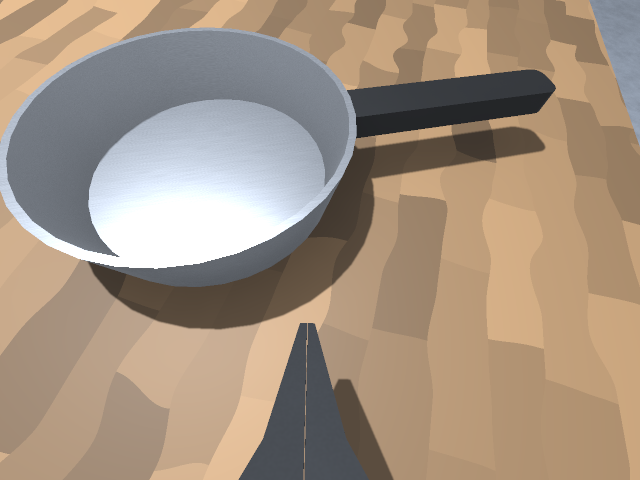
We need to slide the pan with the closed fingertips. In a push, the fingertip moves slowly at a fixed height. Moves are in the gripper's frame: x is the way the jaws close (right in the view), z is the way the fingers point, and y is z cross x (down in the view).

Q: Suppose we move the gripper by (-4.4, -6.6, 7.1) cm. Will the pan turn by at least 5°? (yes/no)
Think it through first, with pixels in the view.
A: The push goes from (306, 344) to (219, 133).
In the view, it goes mostly up.
The center of mass is at (223, 156). Projected to the push's height, it's at (211, 121).
The push's line passes through the center of mass.
Pushing up, through the center of mass, slides it with almost no turn.
Answer: no
